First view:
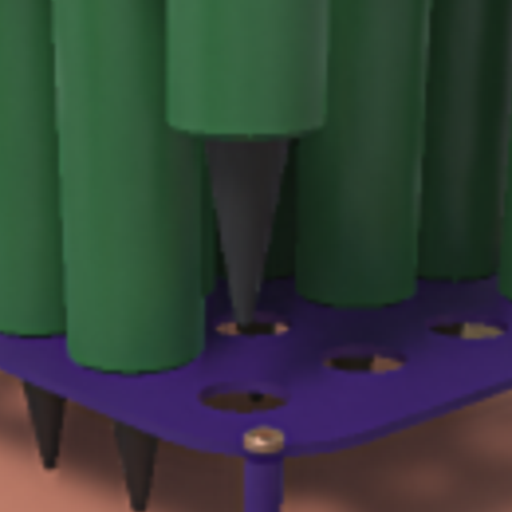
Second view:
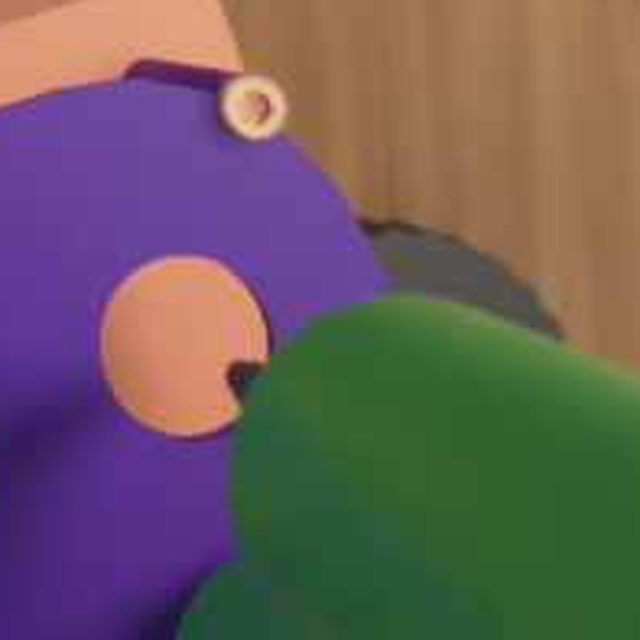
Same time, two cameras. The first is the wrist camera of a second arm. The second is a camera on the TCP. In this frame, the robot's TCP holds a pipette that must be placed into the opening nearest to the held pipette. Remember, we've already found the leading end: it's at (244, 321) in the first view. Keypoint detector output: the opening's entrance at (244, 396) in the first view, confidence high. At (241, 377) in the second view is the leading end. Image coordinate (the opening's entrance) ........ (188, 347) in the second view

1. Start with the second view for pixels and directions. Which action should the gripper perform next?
It's lined up and straight, so slide it straight in.
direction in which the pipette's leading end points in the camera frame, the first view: [0.01, 0.92, 0.39]
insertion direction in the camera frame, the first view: [0.02, 0.92, 0.39]
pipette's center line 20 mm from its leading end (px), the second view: (360, 457)
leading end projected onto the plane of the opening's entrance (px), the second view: (190, 343)
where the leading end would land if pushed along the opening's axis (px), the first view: (244, 397)
